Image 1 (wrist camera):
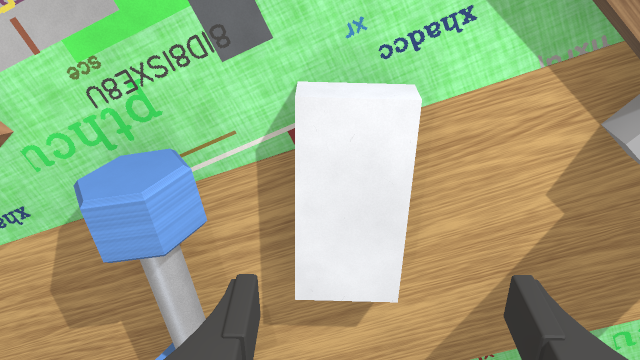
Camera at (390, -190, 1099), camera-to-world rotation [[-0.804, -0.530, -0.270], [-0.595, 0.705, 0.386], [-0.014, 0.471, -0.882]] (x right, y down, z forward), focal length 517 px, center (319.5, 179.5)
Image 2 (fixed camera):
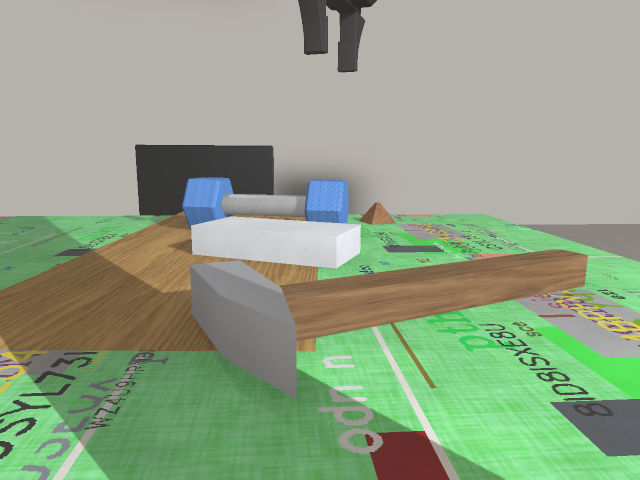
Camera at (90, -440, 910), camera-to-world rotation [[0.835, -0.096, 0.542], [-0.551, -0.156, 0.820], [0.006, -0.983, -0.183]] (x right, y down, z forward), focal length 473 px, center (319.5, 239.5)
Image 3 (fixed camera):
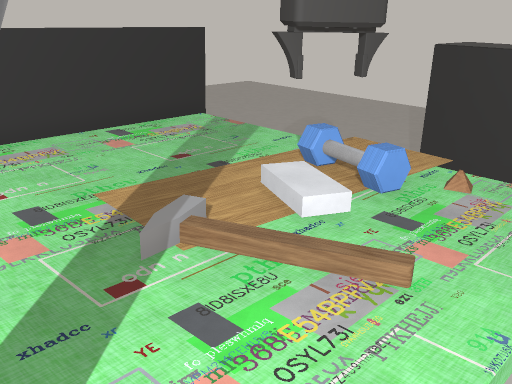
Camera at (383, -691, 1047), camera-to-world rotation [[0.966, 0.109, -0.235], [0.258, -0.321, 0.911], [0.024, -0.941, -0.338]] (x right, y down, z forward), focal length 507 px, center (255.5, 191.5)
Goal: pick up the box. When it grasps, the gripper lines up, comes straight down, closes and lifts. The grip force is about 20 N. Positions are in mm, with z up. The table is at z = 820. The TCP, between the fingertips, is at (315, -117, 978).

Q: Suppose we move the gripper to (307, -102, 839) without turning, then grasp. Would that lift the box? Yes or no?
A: Yes

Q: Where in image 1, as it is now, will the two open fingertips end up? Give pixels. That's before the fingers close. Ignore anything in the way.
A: (287, 150) and (421, 150)

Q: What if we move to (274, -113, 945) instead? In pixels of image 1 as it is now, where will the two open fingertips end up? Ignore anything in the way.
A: (353, 293) and (548, 293)

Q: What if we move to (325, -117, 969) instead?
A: (237, 260) and (475, 261)

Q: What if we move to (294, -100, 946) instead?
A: (290, 291) and (487, 291)

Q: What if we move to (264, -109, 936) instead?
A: (365, 297) and (548, 298)
